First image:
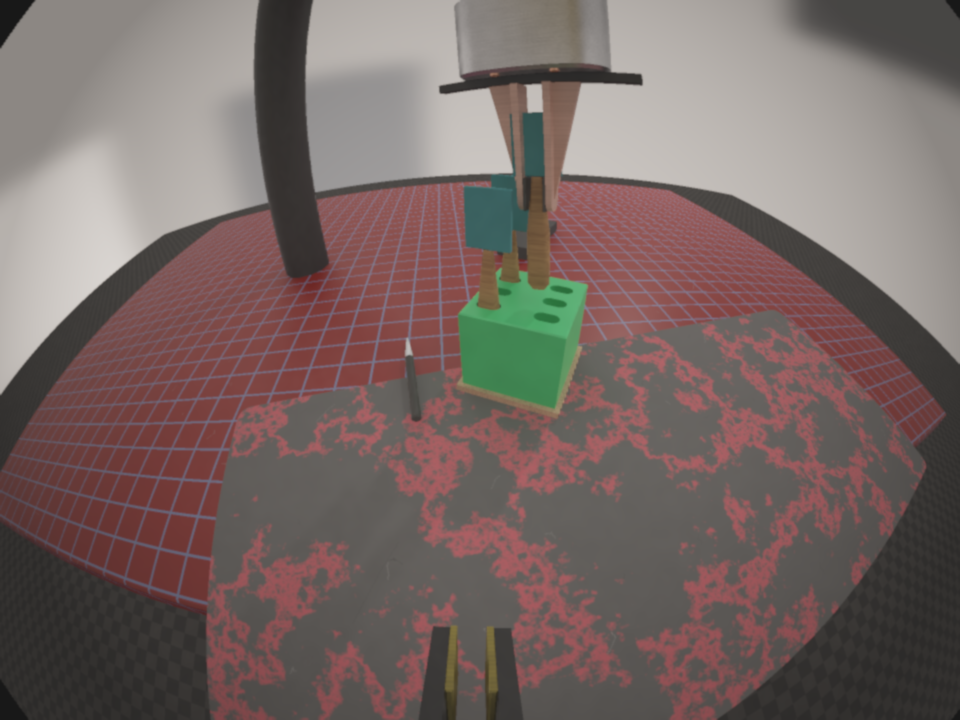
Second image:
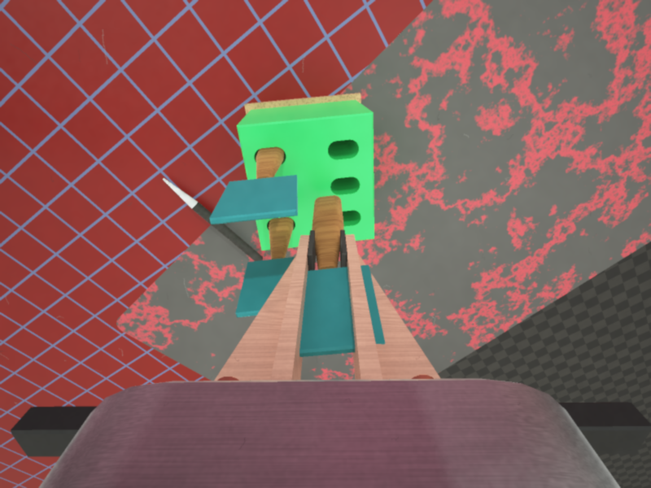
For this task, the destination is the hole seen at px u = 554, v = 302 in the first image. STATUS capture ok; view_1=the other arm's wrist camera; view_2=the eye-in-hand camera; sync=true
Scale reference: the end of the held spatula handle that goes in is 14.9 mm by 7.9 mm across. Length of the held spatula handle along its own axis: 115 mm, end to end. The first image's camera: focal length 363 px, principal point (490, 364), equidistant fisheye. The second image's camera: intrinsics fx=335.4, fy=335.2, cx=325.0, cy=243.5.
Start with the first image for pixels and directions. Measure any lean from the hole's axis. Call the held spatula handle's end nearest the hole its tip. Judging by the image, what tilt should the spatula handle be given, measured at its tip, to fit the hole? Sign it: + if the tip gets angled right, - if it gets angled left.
-4°

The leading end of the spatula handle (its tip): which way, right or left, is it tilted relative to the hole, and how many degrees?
Right, 4°

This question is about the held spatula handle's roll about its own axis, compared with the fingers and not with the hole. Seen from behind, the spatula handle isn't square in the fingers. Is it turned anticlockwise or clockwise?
anticlockwise

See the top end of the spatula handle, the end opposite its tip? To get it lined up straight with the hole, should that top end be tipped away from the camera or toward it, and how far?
Toward the camera, 3 degrees.

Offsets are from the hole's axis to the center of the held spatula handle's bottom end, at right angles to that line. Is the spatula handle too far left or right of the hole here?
left
